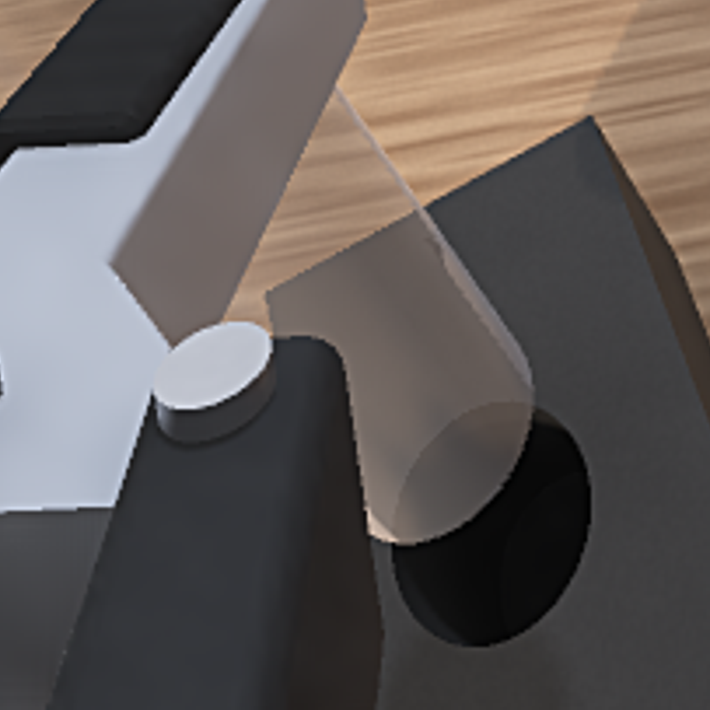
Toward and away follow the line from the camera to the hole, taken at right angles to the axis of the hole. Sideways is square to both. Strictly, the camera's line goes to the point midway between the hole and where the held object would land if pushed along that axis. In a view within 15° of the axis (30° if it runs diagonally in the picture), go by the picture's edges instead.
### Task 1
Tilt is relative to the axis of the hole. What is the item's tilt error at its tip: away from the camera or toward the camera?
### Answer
The tip is off by 13° toward the camera.
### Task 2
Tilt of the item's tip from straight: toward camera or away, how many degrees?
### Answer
Toward, 13°
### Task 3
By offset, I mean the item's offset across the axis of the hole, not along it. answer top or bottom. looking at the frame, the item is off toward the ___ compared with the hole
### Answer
top
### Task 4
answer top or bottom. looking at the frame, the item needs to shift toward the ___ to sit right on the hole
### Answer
bottom
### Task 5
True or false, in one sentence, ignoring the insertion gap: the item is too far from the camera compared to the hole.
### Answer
True, it is too far from the camera.
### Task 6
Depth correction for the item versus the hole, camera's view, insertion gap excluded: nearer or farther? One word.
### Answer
nearer
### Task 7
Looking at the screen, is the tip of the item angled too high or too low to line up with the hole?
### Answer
Too low
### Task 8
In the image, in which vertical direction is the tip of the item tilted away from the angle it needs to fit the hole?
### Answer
Down
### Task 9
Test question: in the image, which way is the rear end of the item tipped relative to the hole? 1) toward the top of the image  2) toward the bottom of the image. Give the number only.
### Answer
1
